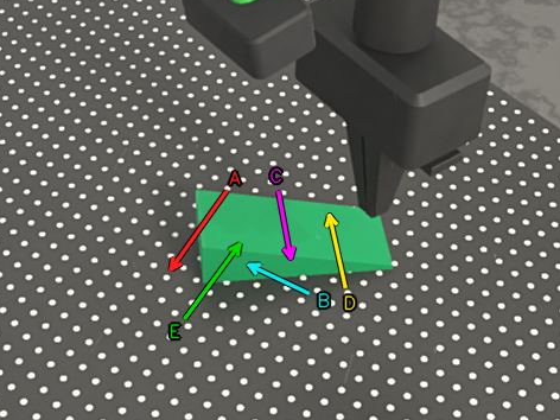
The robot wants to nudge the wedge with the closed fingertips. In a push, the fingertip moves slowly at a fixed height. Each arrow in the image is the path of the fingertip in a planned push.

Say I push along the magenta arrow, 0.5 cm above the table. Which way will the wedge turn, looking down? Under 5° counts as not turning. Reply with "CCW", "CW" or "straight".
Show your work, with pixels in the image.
The push goes from (278, 192) to (290, 258).
In the image, it goes mostly down.
The center of mass is at (267, 236). Projected to the push's height, it's at (267, 243).
The push's line passes right of the center of mass.
Pushing down, right of the center of mass, turns it clockwise.
Answer: CW
